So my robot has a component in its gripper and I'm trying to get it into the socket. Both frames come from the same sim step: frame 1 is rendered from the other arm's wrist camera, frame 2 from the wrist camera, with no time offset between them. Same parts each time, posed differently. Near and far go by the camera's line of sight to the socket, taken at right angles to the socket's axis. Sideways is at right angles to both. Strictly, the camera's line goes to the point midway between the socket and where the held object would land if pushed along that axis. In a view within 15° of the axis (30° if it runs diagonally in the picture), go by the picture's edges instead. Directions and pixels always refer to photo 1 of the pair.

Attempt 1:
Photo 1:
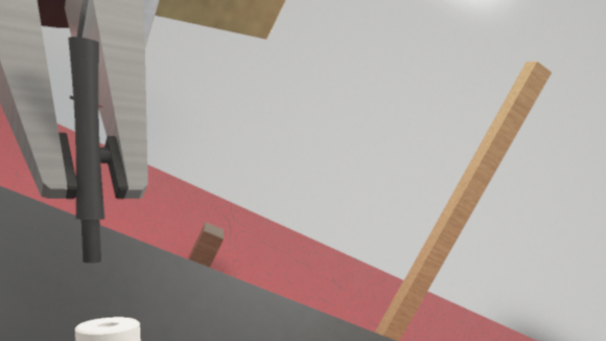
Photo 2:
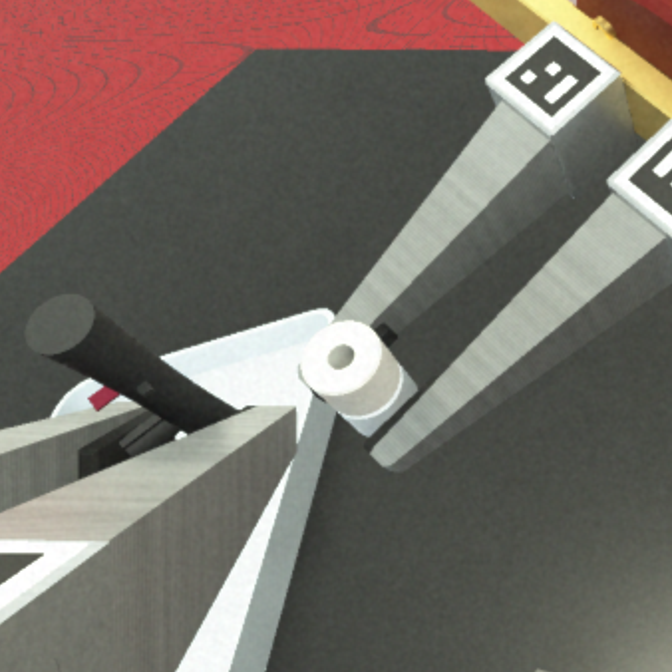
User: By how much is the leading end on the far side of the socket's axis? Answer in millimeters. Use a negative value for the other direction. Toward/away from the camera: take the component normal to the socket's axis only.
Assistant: 17.7
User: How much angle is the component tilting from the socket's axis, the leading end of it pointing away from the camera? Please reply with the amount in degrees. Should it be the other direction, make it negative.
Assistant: 0
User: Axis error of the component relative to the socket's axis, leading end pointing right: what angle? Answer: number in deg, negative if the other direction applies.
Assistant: -1
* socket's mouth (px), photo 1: (107, 324)
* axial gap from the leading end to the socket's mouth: 10.1 mm

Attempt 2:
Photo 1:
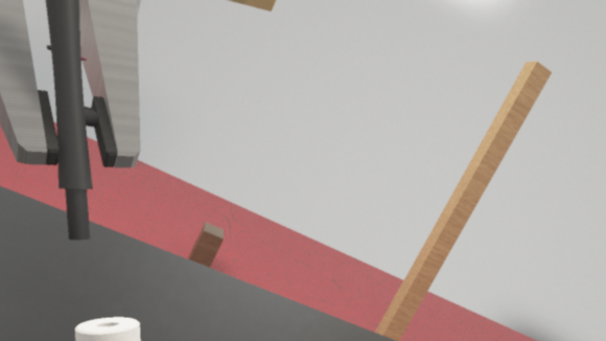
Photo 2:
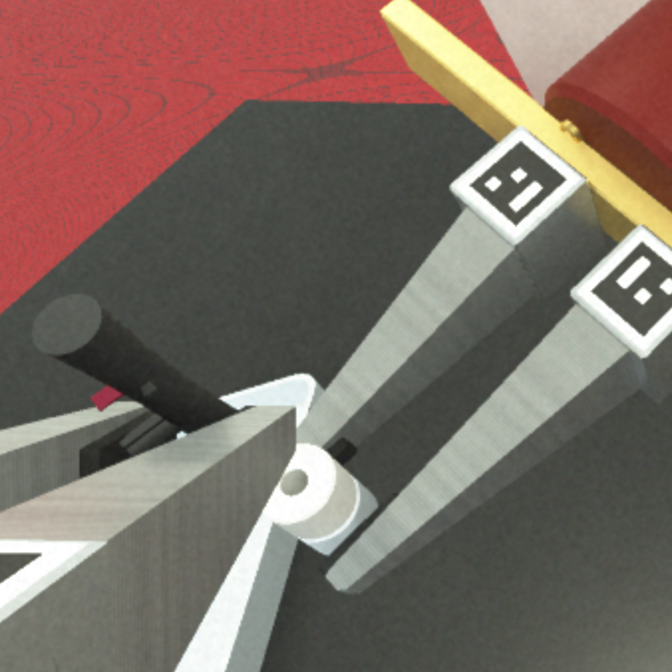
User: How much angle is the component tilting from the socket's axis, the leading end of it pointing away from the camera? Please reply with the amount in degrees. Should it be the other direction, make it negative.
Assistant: -2
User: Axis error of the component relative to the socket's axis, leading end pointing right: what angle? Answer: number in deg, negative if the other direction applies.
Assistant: 1
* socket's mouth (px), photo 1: (107, 324)
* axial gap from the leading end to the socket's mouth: 17.1 mm

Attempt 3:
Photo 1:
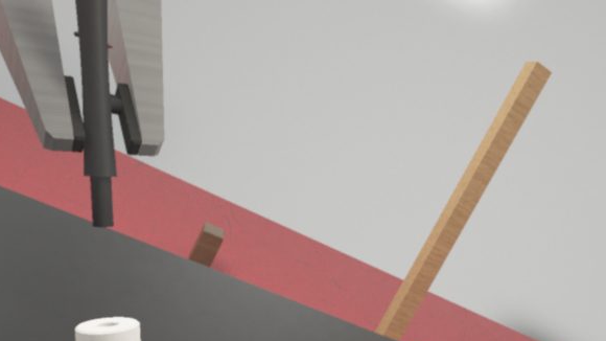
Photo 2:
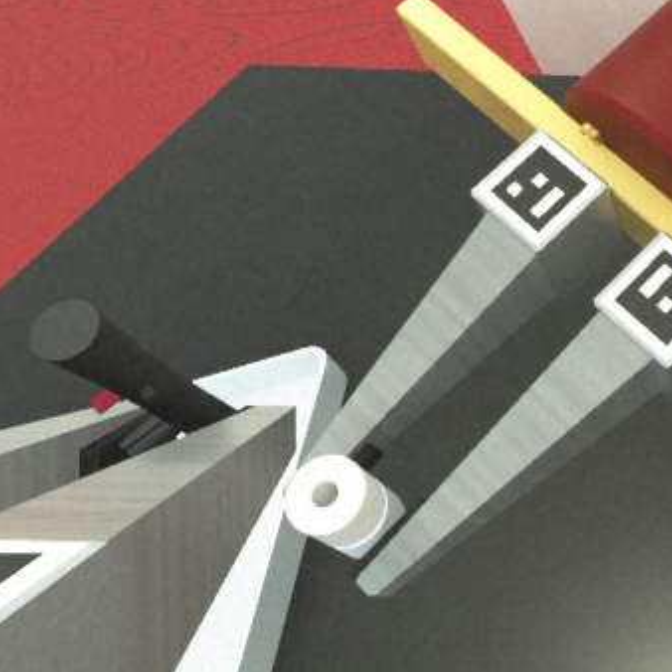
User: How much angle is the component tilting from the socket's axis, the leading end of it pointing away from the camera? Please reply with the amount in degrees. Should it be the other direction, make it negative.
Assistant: 0
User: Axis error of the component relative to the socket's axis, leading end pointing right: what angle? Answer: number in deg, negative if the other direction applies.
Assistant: 0
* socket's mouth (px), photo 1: (107, 324)
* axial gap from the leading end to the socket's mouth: 19.7 mm

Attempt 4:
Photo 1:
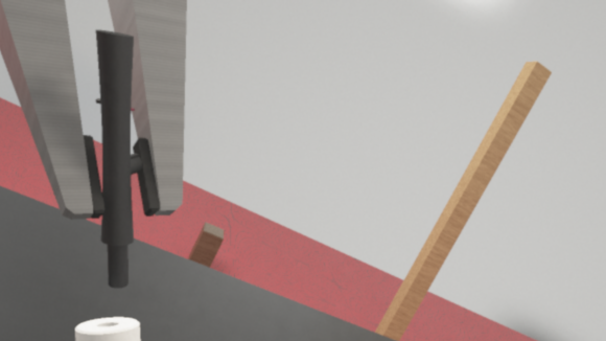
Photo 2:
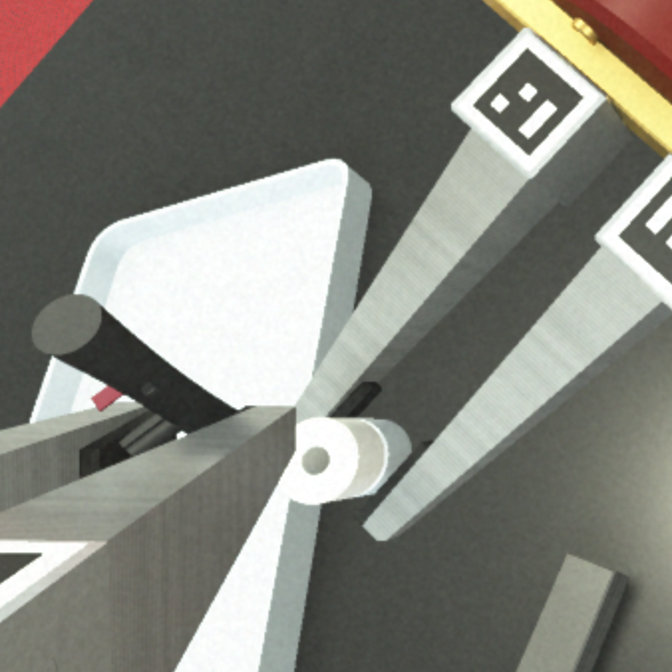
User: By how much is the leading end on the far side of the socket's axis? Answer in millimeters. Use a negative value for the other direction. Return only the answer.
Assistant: 0.5
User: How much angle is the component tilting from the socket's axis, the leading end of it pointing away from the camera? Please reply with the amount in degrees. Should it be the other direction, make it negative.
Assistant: 16
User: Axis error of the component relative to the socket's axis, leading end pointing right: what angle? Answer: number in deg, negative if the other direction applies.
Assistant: -2
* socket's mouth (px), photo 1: (107, 324)
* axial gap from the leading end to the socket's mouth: 7.9 mm

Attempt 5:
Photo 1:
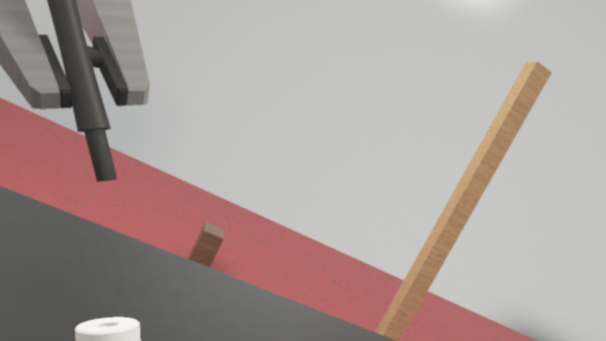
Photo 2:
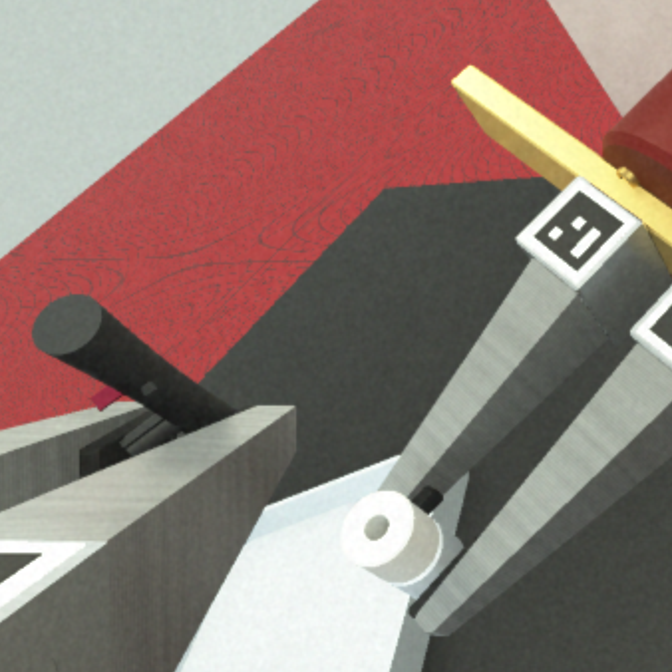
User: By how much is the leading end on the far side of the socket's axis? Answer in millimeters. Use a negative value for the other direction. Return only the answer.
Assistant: 0.2
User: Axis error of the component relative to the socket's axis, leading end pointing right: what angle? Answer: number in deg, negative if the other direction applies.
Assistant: 10
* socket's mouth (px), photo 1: (107, 324)
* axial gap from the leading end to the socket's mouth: 28.5 mm
